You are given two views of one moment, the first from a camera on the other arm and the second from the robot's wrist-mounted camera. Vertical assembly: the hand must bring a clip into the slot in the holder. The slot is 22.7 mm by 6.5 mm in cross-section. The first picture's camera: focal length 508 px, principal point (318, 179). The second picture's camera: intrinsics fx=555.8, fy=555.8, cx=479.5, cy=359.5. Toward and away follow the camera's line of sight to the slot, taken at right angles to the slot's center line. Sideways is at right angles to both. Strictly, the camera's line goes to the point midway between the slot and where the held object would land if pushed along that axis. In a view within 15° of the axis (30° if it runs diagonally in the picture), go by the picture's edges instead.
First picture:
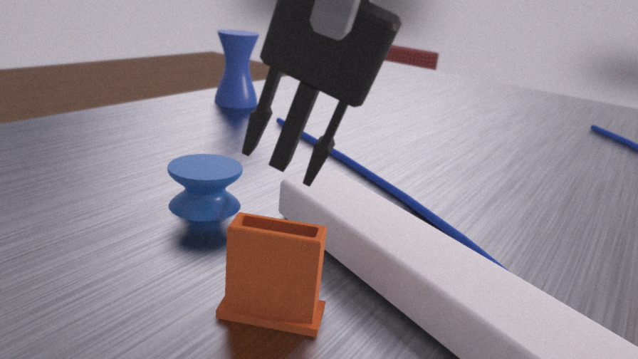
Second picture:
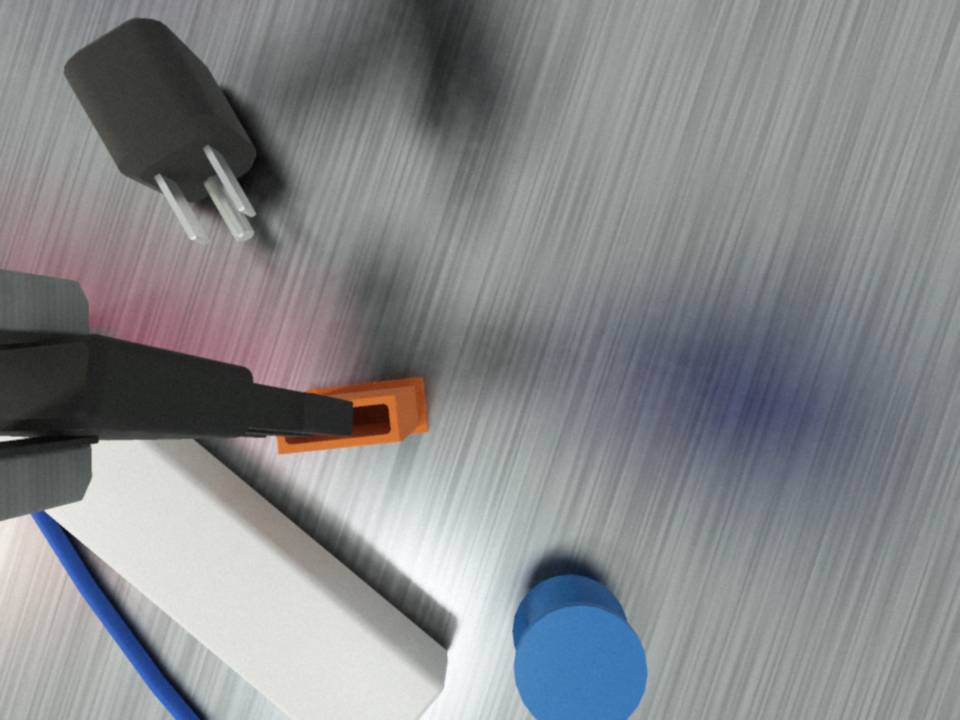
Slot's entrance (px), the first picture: (278, 226)
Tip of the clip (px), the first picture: (279, 164)
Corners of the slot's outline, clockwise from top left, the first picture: (243, 214), (319, 227), (315, 238), (235, 224)
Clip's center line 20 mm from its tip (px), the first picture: (304, 101)
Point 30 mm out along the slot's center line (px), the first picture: (285, 123)
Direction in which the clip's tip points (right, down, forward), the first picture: [-0.34, 0.74, 0.58]
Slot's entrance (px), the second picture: (336, 424)
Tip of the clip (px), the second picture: (303, 420)
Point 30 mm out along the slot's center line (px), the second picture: (282, 448)
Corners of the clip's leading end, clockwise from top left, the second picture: (259, 405), (353, 400), (351, 436), (257, 438)
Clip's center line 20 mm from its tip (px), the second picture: (214, 409)
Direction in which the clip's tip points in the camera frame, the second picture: [0.34, 0.17, 0.92]
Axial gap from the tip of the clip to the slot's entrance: 19.8 mm
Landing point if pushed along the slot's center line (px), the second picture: (336, 408)
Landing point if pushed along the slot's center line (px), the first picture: (274, 231)
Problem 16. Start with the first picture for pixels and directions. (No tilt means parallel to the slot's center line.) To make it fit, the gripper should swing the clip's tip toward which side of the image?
Right
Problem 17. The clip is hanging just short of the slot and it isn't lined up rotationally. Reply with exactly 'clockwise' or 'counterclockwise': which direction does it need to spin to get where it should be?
counterclockwise
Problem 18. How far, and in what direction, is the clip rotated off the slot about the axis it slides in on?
4 degrees clockwise
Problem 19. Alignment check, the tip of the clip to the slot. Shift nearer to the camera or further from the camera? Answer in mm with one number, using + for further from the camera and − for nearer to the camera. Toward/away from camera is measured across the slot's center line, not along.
+3.1
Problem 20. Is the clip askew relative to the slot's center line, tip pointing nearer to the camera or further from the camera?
Further
